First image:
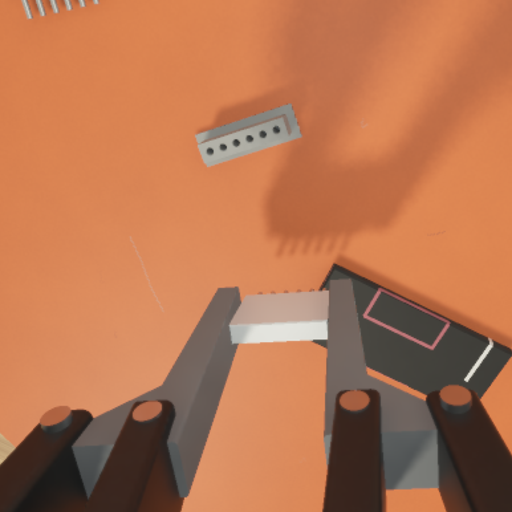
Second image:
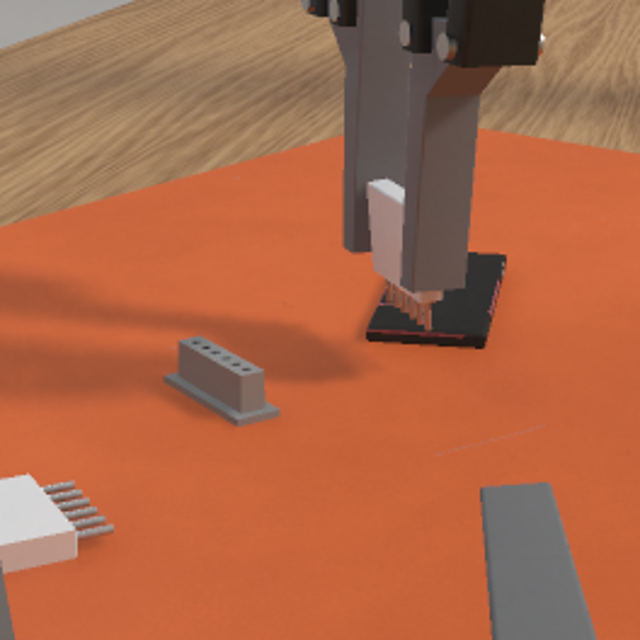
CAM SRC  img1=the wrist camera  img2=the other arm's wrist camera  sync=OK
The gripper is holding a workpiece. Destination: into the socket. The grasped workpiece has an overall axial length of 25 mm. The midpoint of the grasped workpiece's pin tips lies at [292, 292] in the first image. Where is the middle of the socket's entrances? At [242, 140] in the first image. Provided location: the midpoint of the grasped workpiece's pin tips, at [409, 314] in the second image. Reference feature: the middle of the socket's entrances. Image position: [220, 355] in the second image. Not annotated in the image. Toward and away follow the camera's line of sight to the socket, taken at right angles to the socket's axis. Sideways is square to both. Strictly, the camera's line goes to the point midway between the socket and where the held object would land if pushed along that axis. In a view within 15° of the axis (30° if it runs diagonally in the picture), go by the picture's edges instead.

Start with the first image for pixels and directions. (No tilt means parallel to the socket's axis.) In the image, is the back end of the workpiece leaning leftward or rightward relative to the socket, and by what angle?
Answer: Leftward, 4°

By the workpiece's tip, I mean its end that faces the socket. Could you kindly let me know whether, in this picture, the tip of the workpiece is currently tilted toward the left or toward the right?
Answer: The tip is tilted toward the right.

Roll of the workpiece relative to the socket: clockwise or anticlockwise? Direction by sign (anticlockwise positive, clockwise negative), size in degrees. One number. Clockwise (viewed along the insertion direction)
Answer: -12

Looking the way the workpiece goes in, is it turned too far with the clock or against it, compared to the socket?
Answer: With it

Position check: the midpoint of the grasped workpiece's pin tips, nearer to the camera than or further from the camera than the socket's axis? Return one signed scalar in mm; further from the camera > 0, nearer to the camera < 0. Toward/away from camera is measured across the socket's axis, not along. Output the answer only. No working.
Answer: 32.3

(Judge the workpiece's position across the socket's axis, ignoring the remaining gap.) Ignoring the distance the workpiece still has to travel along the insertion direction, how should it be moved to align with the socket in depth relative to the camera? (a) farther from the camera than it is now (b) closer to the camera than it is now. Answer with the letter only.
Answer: b

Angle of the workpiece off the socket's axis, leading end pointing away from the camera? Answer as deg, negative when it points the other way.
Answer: 5

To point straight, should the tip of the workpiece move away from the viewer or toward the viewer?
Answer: toward
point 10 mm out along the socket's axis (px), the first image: [234, 148]
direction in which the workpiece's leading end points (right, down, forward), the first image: [0.08, -0.20, 0.98]
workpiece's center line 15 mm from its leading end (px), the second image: [403, 242]
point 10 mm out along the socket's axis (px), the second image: [219, 302]
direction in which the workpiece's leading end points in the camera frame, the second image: [0.08, 0.94, 0.34]
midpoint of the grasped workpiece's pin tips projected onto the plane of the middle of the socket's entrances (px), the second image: [408, 316]
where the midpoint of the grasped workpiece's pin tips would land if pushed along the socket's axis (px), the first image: [292, 291]
